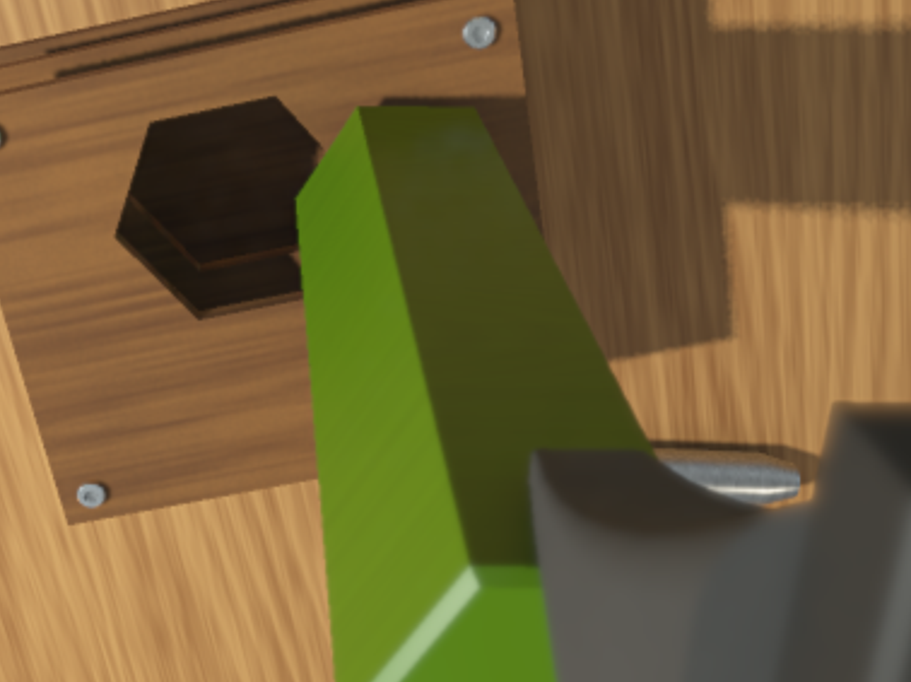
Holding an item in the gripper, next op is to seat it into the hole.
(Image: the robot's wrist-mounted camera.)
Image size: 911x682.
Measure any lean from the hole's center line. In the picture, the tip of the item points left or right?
right

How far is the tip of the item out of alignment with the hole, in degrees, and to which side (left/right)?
2.1 degrees, right

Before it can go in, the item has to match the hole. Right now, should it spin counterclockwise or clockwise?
counterclockwise

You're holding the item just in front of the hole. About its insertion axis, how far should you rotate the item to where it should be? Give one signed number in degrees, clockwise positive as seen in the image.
-12.5°

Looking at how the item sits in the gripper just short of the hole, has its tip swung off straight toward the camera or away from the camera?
Its tip has swung 2.2° toward the camera.

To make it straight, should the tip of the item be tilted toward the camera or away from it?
The tip should be tilted 2.2° away from the camera.

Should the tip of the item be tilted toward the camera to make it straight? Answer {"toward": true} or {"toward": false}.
{"toward": false}

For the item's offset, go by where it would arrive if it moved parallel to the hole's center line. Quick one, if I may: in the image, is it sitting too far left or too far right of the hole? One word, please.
right
